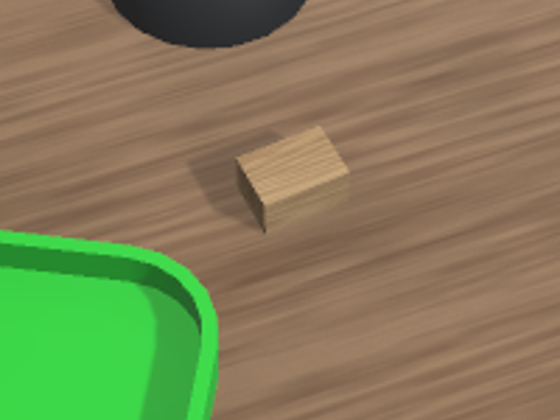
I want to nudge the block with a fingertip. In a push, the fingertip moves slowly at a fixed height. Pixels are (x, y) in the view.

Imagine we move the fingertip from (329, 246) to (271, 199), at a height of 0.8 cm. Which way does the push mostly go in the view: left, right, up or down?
left

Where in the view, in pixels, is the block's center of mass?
(292, 179)

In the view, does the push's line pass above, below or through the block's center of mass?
Below it

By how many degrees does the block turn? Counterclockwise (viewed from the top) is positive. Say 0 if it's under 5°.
-33
